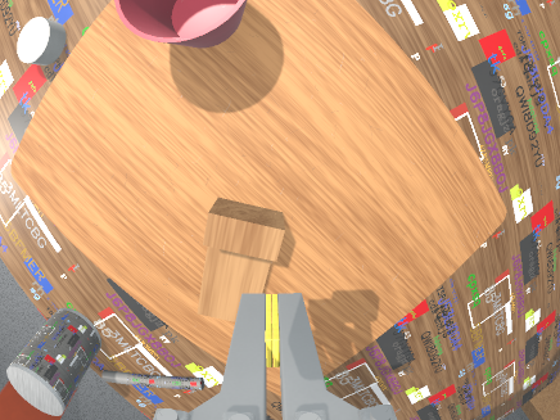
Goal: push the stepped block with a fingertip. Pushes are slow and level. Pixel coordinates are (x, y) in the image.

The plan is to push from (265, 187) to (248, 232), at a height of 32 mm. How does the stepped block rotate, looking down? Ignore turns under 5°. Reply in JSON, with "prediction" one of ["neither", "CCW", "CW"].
{"prediction": "neither"}
